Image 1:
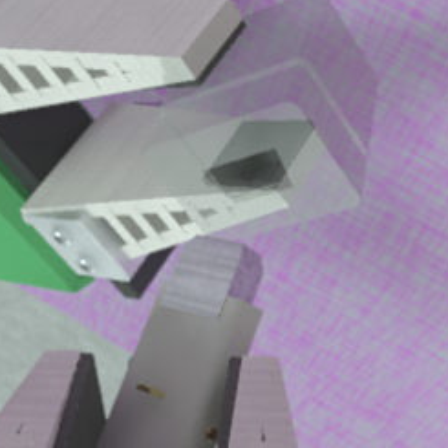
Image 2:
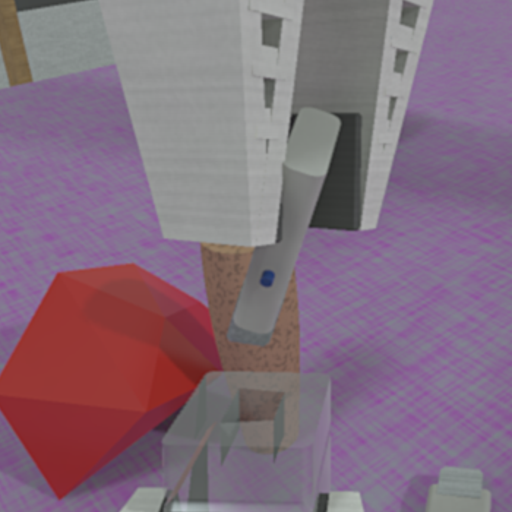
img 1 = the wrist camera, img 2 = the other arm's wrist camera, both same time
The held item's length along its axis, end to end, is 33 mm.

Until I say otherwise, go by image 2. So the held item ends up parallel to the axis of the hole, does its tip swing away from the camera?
No
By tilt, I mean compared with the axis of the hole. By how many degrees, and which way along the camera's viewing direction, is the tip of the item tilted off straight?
28° away from the camera
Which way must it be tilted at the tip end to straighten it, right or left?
right
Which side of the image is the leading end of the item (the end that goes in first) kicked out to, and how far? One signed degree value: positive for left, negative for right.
13°
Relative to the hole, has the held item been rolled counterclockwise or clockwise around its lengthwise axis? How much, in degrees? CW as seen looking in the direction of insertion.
Counterclockwise, 1 degree
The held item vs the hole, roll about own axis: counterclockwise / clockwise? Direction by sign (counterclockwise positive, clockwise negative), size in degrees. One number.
+1
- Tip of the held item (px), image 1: [231, 245]
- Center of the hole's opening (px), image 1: [250, 177]
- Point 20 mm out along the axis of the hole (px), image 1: [217, 296]
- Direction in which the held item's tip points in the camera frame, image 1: [0.32, -0.86, 0.40]
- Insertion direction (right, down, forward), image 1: [0.13, -0.57, 0.81]
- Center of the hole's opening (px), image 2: [254, 405]
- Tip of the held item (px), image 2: [252, 325]
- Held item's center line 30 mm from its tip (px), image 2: [307, 157]
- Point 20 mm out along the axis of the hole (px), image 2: [252, 270]
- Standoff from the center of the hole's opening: 12.0 mm
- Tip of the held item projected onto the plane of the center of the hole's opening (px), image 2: [253, 405]
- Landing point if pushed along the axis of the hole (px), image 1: [250, 177]
